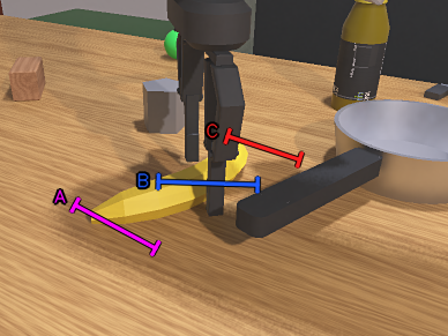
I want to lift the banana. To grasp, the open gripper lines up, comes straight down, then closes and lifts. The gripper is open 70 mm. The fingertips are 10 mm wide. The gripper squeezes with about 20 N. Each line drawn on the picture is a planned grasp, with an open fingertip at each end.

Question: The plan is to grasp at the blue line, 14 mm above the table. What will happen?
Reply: It slips out of the fingers as they lift.
